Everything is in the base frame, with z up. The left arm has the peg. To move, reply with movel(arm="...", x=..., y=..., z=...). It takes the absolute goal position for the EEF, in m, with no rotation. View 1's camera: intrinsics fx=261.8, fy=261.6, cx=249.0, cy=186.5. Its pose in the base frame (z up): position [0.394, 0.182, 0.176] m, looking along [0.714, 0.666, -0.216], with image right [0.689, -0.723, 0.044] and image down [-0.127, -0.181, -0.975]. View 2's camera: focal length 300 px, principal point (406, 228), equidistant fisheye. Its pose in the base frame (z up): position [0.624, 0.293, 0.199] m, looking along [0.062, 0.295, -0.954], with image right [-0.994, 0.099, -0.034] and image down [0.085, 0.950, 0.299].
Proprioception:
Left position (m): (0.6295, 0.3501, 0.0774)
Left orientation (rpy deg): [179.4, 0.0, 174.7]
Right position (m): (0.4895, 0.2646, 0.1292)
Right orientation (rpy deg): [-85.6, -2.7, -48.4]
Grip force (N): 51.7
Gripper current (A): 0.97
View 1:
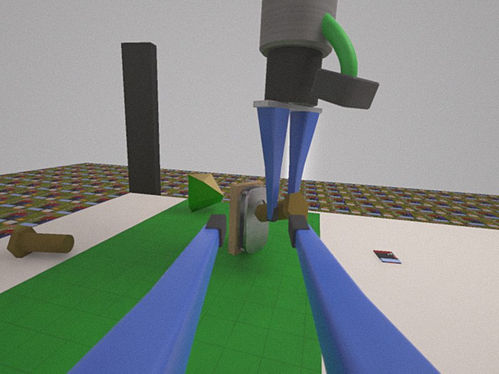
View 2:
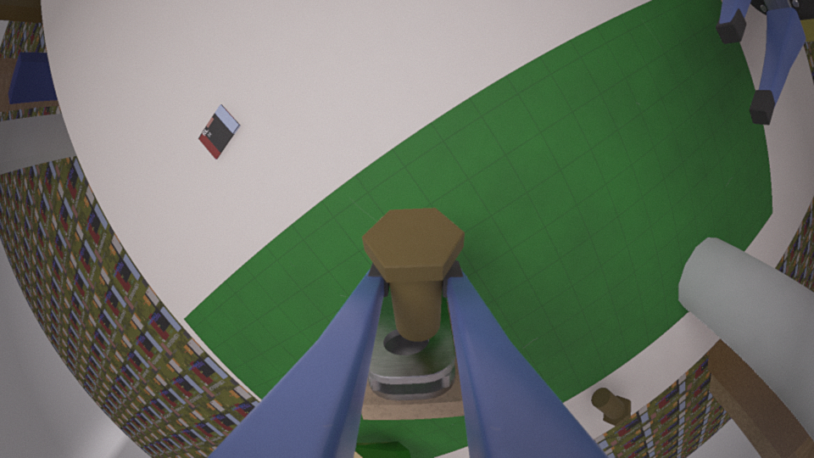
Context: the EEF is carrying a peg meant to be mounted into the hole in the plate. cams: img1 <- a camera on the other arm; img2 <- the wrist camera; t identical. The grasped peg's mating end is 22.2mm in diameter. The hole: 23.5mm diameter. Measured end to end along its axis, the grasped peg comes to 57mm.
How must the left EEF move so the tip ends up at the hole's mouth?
movel(arm="left", x=0.6363, y=0.3594, z=0.0797)
